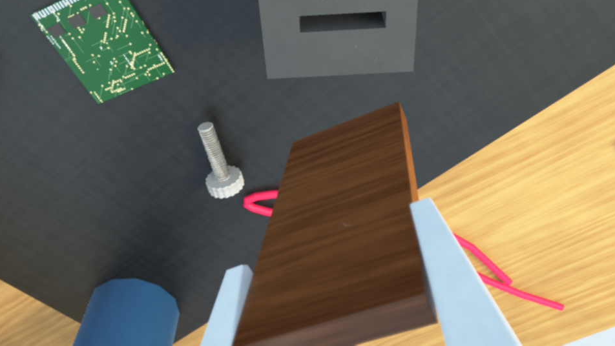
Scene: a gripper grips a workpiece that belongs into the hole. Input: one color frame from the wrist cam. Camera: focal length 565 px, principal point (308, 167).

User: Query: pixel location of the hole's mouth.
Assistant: (342, 22)
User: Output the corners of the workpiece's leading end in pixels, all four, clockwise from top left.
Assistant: (293, 141), (399, 100), (406, 119), (301, 158)
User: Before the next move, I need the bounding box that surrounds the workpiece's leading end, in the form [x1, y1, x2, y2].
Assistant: [293, 100, 406, 158]
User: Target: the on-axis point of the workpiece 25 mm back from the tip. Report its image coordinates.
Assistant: (345, 164)
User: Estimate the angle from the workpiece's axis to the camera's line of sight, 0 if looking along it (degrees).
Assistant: 23°
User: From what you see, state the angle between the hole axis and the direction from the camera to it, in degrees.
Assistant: 23°
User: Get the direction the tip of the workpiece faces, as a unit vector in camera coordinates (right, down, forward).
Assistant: [0.10, -0.44, 0.89]
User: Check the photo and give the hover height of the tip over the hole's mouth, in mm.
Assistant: 82.9 mm
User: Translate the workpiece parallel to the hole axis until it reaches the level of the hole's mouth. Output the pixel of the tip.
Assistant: (337, 27)
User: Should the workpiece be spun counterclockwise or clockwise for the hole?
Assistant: Clockwise
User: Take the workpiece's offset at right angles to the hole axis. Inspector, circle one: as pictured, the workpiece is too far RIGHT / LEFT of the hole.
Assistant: Left
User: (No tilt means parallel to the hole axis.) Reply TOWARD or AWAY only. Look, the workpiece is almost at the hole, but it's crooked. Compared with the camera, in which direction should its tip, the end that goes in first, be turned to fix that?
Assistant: TOWARD
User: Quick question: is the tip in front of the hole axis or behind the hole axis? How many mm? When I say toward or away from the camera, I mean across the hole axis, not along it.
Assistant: Behind, 2.1 mm
